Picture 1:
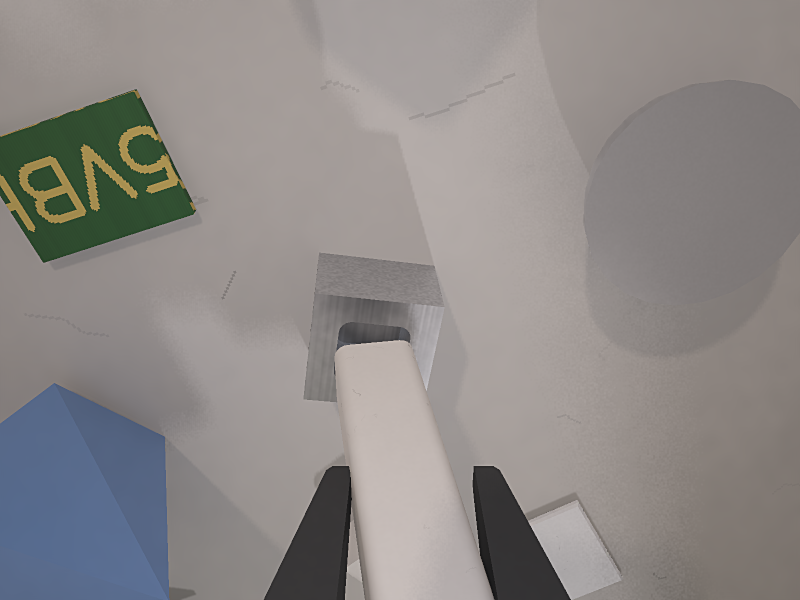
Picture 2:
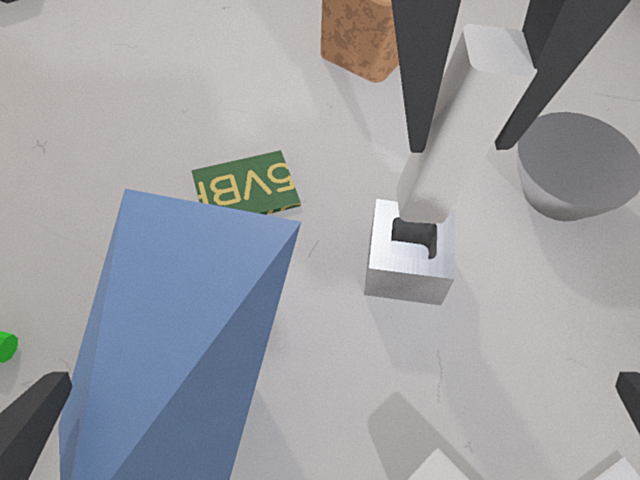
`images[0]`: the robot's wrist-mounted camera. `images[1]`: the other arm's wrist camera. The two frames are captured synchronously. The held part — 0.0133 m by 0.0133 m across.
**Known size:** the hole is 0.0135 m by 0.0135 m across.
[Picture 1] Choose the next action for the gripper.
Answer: Tilt the held part's tail end 6° to the left, pivoting on its tip. Roll it 9° clockwise, as seen from its tail end. Shift the held part 0.0039 m further from the camera. Then guide it straight in.
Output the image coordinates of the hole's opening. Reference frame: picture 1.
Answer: [371, 354]
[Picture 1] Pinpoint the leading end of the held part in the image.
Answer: [374, 374]
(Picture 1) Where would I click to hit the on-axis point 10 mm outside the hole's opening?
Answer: [373, 386]
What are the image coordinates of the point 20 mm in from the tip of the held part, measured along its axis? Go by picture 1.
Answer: [392, 456]
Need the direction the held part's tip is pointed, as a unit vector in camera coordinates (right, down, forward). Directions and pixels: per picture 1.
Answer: [-0.17, -0.50, 0.85]
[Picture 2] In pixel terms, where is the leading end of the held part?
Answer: [420, 202]
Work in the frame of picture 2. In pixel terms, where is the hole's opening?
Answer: [413, 237]
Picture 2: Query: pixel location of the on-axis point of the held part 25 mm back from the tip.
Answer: [451, 142]
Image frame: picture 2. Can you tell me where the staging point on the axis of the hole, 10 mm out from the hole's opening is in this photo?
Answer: [420, 218]
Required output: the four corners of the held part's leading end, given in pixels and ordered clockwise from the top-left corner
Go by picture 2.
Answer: [395, 181], [440, 184], [447, 224], [399, 221]
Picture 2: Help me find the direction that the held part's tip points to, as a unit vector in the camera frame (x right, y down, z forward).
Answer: [-0.15, 0.50, 0.85]
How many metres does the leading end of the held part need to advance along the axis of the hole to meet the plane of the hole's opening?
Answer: 0.0120 m
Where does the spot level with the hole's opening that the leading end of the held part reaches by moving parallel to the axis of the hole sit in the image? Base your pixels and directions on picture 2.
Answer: [413, 226]
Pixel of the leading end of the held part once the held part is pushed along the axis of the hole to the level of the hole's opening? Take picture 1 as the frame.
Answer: [372, 337]
